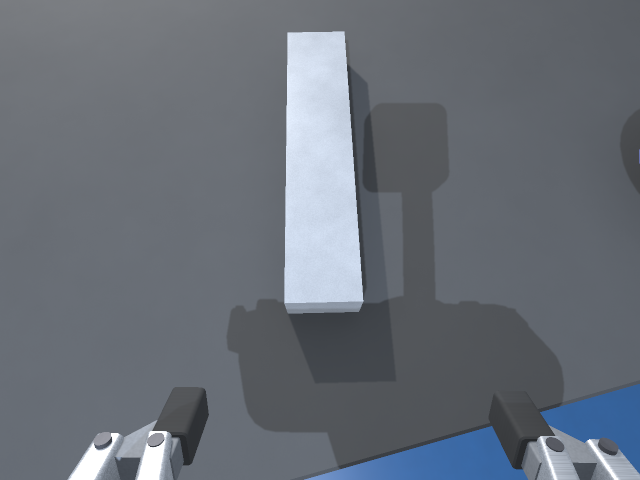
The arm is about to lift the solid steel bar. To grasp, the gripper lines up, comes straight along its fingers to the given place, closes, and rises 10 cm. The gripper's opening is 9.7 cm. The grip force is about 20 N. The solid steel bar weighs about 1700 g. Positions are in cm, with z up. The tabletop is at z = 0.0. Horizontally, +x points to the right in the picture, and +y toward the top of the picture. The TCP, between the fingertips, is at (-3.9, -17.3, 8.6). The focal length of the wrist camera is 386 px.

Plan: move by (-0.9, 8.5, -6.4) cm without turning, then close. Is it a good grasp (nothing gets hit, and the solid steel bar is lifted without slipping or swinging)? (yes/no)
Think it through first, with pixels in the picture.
Open fingertips: (238, 245) and (405, 247)
Their height above the table: 2.2 cm
Way in: clear.
The fingers overlap it by 1.0 cm from their tips.
Width at the pads: 4.2 cm
Once gripped, the pads press on it head-on.
Weight: about 1700 g
Center of mass: (319, 156)
That's more twist than the pads can resist.
Answer: no

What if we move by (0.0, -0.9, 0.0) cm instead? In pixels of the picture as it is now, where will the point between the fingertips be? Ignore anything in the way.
(349, 432)

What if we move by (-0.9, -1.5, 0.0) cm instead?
(324, 454)

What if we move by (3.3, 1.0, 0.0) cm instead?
(442, 373)
